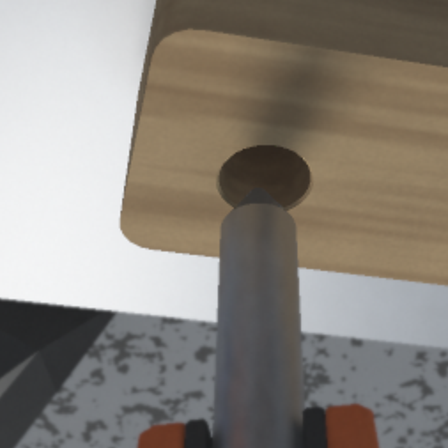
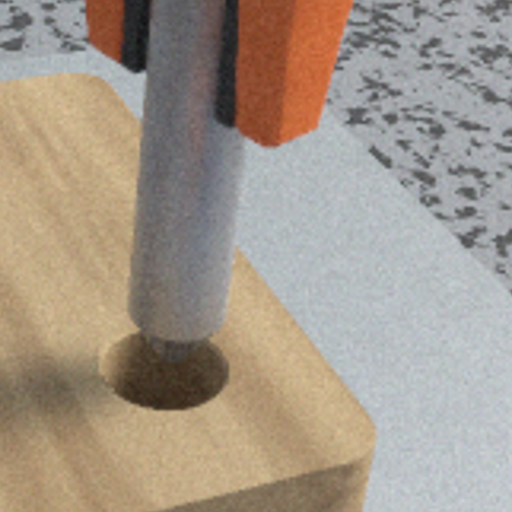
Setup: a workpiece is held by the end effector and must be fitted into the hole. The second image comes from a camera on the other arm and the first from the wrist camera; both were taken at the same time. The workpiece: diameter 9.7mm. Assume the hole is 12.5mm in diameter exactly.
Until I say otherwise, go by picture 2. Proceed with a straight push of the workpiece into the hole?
Yes. It's lined up and straight, so push it straight in.
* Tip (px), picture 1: (258, 193)
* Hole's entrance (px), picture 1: (264, 180)
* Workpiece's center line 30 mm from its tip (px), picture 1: (259, 423)
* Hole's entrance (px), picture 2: (163, 366)
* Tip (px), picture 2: (171, 356)
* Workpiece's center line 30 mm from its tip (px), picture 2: (198, 94)
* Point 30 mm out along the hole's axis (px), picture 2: (187, 108)
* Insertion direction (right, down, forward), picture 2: [-0.05, 0.85, 0.52]
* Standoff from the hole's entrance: 1.9 mm
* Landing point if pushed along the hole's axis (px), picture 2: (170, 371)
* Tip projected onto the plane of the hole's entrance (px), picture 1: (258, 181)
